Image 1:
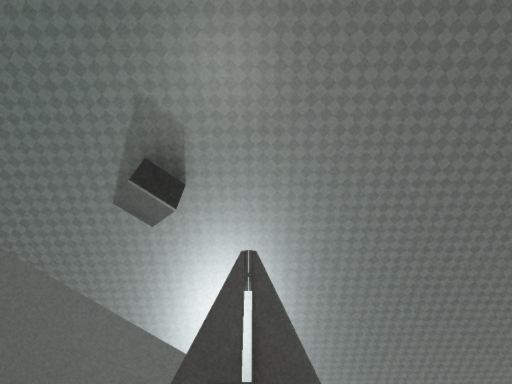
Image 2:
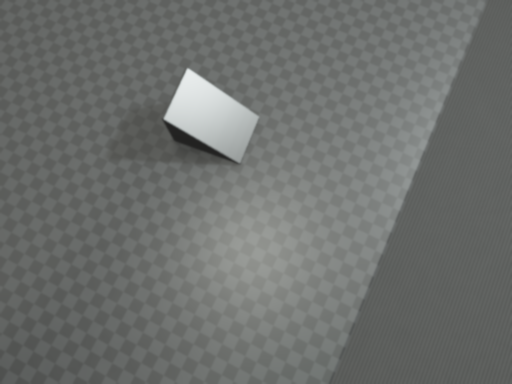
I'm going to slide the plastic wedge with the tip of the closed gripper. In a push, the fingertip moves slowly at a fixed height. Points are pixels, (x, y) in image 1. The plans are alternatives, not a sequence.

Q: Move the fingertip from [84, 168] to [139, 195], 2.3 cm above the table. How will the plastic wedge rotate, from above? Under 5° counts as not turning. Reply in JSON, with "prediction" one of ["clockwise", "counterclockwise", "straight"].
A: {"prediction": "straight"}

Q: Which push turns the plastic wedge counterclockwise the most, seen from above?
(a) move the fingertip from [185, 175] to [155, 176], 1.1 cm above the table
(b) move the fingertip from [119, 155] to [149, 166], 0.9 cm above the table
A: (a)

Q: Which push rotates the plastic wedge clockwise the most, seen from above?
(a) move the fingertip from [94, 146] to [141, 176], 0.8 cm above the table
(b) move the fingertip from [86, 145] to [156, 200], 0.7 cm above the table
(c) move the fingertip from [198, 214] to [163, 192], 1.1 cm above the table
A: (a)

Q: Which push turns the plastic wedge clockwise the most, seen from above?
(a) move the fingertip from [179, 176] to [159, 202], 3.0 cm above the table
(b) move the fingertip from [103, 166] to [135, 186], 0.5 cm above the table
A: (a)
